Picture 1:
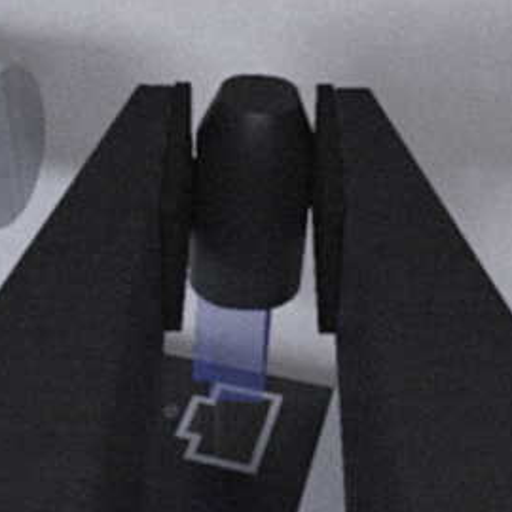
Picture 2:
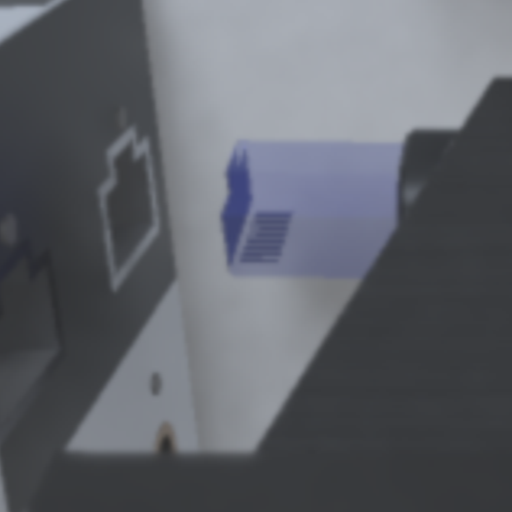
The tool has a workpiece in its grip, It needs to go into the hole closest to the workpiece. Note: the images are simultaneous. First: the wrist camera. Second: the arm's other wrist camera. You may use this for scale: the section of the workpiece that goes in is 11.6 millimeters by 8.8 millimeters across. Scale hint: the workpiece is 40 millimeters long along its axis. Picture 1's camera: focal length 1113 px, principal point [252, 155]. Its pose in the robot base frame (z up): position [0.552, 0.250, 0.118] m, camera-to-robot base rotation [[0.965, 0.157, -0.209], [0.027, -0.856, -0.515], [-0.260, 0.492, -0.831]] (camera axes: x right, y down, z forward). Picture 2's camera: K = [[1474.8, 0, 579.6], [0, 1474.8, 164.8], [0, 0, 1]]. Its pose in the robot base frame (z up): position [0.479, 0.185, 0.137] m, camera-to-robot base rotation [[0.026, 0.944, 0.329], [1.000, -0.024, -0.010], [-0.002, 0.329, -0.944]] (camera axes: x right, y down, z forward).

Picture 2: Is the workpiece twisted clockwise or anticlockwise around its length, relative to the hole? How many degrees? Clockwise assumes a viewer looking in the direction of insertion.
Anticlockwise, 15°
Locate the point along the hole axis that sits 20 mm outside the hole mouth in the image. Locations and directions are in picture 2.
[355, 205]
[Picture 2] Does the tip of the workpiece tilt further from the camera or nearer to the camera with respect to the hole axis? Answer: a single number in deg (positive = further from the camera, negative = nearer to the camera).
-1
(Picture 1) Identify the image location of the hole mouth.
[234, 426]
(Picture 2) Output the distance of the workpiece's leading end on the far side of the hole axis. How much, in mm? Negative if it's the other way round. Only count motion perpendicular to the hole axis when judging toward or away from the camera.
0
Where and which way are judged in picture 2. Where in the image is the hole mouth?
[130, 210]
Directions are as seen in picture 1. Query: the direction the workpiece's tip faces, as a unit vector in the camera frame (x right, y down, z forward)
[-0.07, 0.85, 0.52]
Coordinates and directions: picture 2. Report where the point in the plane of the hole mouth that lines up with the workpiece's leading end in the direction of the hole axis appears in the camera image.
[131, 209]
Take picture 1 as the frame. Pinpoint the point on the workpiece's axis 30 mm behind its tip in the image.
[253, 171]
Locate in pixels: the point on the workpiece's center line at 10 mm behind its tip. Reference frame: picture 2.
[349, 208]
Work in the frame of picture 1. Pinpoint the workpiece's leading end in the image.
[237, 369]
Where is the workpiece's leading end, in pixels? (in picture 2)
[237, 206]
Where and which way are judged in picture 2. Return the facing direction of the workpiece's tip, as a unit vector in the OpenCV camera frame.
[-1.00, -0.02, 0.00]
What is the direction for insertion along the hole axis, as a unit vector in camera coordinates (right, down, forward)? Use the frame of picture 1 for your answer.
[-0.03, 0.86, 0.52]
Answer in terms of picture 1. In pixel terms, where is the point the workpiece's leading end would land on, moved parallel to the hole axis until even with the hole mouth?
[235, 424]
